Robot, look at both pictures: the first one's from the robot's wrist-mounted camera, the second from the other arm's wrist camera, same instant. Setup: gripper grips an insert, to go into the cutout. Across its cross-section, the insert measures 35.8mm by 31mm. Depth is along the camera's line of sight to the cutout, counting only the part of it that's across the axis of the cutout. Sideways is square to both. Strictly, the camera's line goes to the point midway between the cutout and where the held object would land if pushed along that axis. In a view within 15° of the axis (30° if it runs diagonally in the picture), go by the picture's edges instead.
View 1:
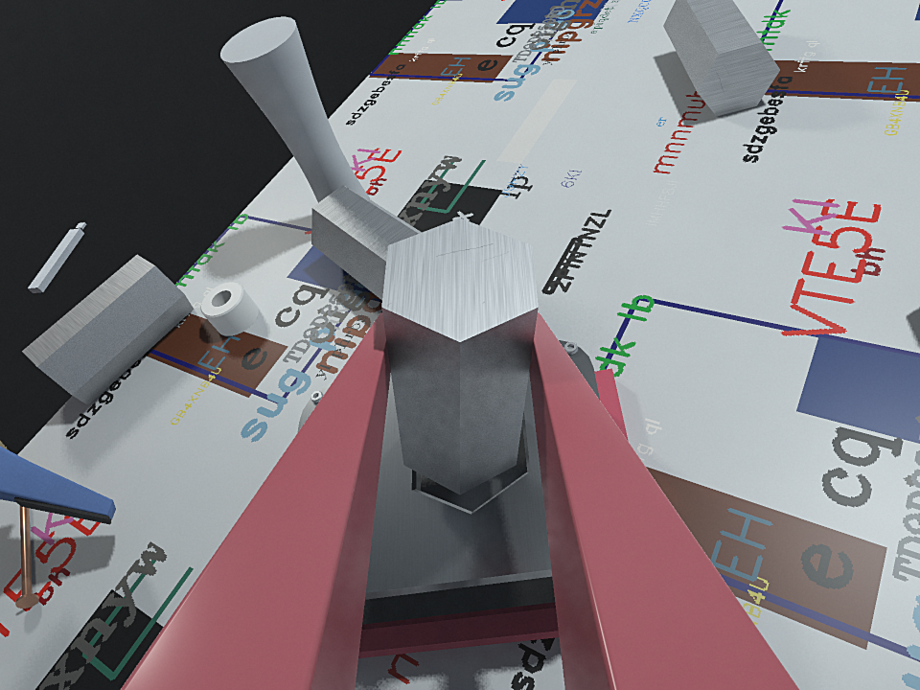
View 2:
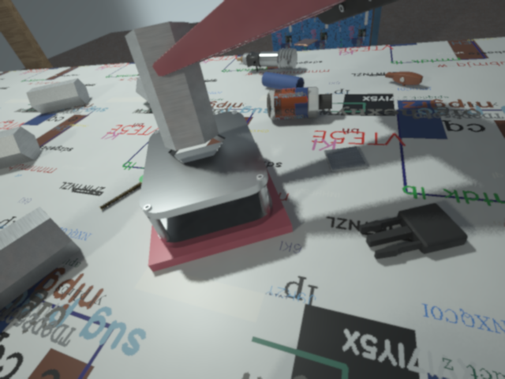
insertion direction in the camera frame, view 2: [0.16, 0.74, 0.65]
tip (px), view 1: (460, 436)
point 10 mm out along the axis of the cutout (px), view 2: (192, 132)
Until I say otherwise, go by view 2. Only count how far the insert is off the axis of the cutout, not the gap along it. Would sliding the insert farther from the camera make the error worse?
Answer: No
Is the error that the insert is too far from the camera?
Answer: No
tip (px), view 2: (192, 140)
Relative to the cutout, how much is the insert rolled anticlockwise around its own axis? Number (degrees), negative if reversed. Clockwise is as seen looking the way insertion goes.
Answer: -2
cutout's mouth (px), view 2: (196, 145)
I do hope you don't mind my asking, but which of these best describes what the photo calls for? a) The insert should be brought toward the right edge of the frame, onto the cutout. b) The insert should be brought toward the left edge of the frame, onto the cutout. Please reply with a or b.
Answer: a
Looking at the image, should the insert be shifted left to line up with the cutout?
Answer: No
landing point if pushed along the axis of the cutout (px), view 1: (464, 445)
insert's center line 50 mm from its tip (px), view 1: (460, 321)
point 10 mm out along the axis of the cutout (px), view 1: (459, 432)
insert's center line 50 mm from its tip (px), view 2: (166, 57)
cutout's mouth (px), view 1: (468, 449)
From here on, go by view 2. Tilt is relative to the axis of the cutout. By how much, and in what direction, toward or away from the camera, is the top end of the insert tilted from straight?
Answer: 16° away from the camera
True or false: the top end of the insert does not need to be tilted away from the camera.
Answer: True
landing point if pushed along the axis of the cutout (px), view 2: (194, 146)
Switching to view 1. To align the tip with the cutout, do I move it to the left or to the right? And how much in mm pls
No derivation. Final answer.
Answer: right, 0.4 mm
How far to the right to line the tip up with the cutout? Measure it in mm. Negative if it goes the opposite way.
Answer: 0.4
